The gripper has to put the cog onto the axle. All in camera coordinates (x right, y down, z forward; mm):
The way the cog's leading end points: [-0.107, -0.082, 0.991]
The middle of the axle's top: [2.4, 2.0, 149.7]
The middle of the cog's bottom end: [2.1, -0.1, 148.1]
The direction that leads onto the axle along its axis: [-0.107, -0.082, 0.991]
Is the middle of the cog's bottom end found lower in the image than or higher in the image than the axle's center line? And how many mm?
higher, 2.2 mm
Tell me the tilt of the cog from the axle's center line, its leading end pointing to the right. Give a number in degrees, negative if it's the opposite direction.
0
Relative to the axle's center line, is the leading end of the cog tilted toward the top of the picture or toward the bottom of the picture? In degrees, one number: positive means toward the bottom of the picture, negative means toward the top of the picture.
0
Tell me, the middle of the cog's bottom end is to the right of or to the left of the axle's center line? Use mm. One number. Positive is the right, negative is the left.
-0.5
